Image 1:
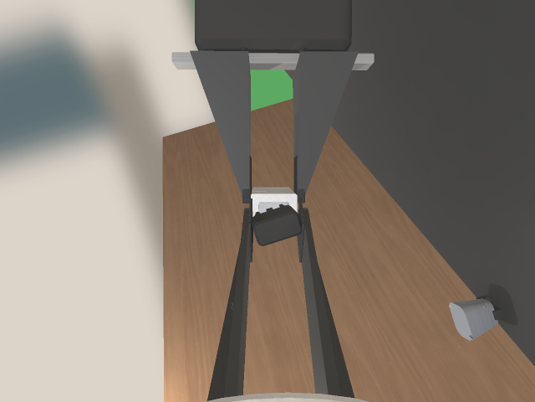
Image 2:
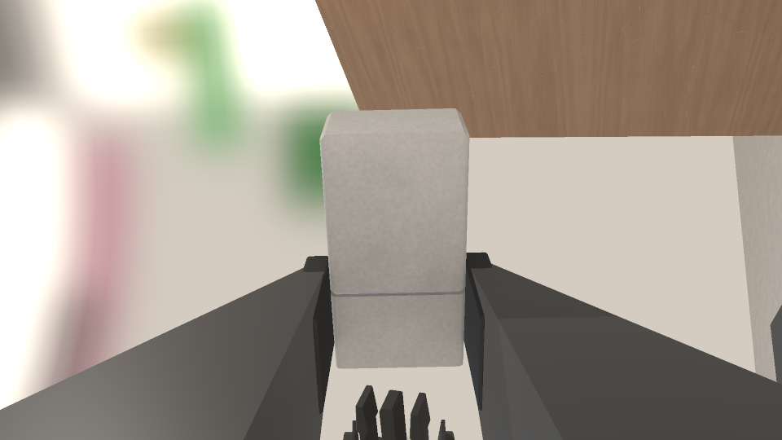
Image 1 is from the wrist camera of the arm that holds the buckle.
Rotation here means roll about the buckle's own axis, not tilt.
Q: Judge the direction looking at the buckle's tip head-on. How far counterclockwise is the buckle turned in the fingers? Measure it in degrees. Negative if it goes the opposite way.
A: -17.4
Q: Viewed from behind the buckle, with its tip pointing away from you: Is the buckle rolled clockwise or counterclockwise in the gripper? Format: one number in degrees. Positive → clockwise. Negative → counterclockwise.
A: -17.4
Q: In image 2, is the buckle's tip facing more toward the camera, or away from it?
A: Toward
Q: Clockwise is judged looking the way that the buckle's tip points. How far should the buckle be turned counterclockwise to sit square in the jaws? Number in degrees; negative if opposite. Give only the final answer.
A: -17.4
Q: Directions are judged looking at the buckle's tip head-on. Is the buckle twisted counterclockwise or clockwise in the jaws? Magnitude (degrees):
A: Clockwise, 17.4°
